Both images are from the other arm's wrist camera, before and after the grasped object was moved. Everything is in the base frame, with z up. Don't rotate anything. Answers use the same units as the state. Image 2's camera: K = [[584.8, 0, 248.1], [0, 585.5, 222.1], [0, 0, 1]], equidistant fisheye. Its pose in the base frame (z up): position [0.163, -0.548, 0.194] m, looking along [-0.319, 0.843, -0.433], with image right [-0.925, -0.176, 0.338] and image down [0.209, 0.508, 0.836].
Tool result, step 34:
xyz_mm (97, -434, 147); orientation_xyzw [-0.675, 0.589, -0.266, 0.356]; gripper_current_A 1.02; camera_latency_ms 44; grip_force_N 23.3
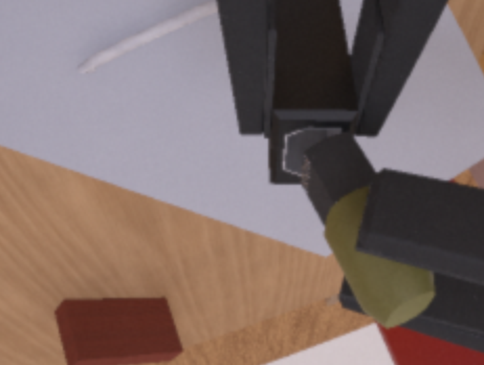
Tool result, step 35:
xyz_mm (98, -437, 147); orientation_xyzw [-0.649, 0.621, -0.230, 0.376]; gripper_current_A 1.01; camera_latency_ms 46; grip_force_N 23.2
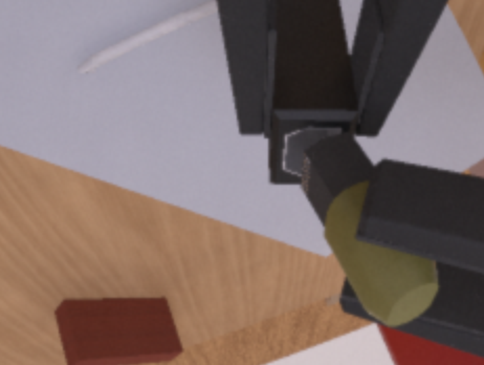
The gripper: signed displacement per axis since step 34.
(1, -3, 0)
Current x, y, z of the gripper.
(98, -437, 147)
